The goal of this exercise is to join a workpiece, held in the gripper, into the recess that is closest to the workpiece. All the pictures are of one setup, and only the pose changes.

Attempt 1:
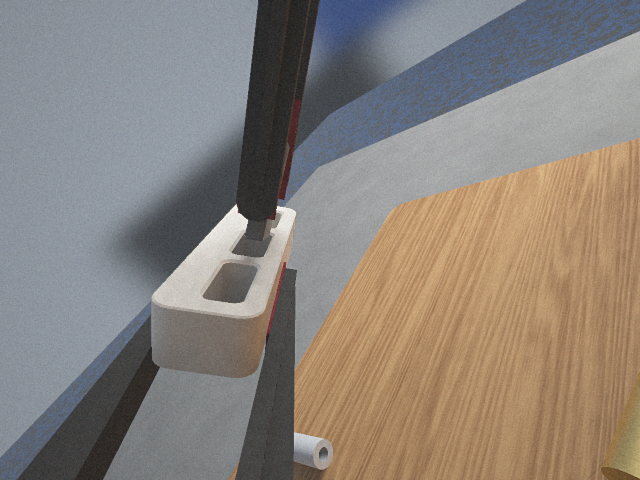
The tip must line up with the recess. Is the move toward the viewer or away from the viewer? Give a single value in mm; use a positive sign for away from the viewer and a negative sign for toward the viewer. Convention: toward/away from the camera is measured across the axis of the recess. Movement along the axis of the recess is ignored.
3.1
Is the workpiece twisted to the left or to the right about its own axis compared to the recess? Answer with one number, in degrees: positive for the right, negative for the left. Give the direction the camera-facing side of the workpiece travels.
0.0
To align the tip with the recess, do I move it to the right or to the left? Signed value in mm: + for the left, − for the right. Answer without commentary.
1.3
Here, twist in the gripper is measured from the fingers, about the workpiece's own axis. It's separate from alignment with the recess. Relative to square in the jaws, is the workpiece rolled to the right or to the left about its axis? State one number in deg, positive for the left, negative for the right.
0.7
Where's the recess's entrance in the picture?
(253, 241)

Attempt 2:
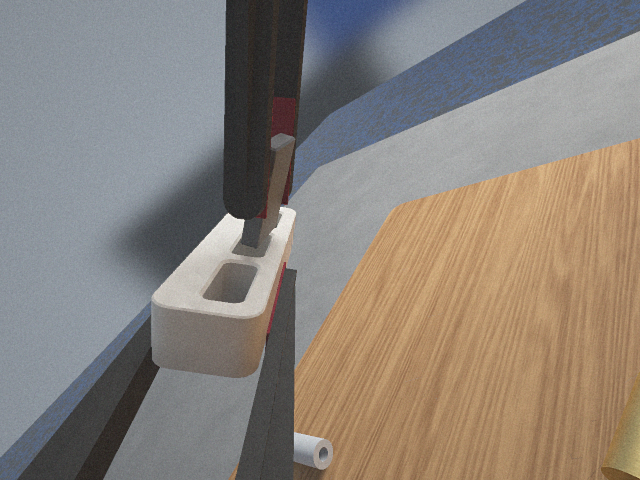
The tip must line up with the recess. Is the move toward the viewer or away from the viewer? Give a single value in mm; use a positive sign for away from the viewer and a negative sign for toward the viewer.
0.6
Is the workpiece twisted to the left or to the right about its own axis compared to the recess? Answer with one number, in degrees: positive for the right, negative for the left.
-9.6
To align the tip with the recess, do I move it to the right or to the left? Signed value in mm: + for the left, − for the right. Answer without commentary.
1.9
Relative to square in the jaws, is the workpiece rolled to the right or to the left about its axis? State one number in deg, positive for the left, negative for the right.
-1.0
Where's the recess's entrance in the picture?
(253, 241)

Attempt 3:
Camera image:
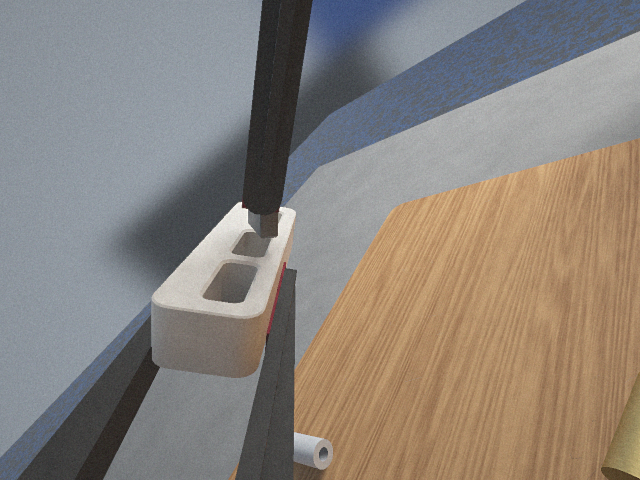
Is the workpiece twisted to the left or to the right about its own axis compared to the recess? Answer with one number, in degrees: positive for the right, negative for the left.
22.9
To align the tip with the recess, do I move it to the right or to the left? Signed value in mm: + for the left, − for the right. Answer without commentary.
2.9
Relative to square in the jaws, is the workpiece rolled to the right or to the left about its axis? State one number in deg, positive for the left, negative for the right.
-12.8
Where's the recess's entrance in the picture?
(253, 241)

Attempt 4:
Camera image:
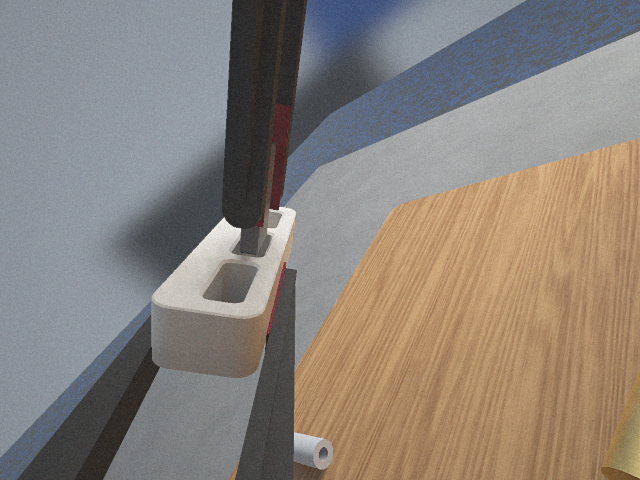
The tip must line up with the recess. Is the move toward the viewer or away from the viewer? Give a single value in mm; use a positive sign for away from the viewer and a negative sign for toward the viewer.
2.5
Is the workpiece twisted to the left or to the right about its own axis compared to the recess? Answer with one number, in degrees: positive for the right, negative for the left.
0.0
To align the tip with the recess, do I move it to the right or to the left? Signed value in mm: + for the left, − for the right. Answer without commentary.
0.2
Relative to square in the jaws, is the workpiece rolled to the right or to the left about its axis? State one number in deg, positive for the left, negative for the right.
-5.9
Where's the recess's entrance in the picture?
(253, 241)
